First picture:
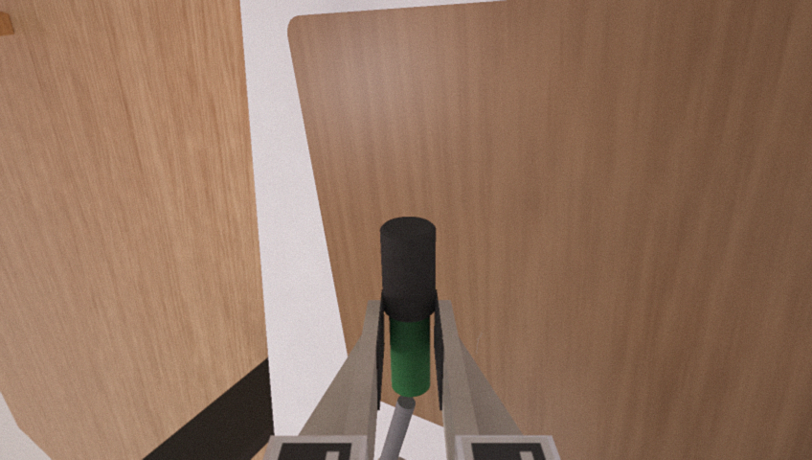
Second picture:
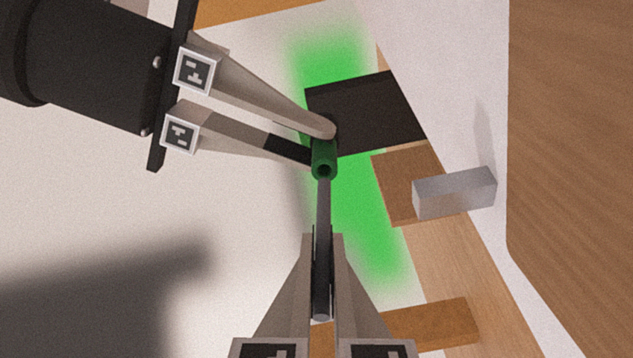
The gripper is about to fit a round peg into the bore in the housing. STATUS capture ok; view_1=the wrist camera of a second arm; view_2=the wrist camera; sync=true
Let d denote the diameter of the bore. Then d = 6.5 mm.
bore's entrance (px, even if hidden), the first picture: (411, 383)
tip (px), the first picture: (406, 401)
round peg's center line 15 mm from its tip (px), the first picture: (396, 434)
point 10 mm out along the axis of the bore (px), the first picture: (411, 409)
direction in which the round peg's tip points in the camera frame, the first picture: [0.22, -0.86, -0.46]
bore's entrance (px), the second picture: (324, 170)
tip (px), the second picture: (324, 182)
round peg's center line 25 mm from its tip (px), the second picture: (323, 229)
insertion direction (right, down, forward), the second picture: [0.02, -0.51, 0.86]
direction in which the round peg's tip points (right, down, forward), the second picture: [0.03, -0.71, 0.70]
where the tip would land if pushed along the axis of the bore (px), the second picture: (324, 173)
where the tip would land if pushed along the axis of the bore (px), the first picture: (406, 382)
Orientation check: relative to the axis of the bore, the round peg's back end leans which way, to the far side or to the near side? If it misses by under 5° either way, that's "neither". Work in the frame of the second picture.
far side
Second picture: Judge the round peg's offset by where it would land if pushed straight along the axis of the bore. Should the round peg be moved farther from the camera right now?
No
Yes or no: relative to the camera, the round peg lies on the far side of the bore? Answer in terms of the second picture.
Yes
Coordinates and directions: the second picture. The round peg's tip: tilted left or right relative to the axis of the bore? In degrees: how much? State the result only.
1° right
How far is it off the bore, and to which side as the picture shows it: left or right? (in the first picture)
1 mm to the left
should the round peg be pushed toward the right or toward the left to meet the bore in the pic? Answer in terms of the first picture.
toward the right
